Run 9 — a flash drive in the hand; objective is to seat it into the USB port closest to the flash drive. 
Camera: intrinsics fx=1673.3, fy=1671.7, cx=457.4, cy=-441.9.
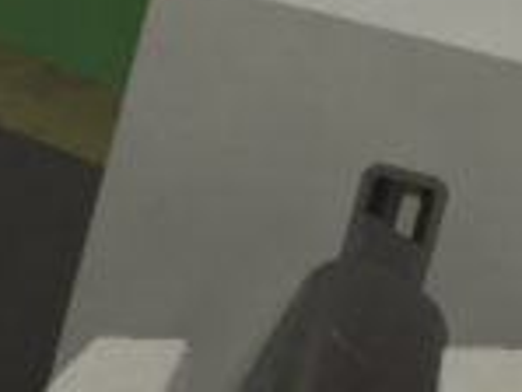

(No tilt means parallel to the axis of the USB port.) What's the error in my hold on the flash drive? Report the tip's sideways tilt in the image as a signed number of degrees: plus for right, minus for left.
4°

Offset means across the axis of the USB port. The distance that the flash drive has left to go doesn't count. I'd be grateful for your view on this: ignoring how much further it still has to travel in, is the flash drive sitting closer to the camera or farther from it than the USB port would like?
closer

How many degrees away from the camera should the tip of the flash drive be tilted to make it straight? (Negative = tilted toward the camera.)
-3°

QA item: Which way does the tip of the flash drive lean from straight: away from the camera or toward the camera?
The tip leans 3° away from the camera.

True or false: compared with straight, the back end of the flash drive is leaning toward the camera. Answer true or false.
true

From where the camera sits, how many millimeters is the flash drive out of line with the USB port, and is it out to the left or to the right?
2 mm, to the left

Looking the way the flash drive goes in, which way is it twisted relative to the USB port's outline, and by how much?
Clockwise, 16°

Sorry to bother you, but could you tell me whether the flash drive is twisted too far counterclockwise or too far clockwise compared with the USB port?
Clockwise

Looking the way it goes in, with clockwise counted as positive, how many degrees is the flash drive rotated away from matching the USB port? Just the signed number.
+16
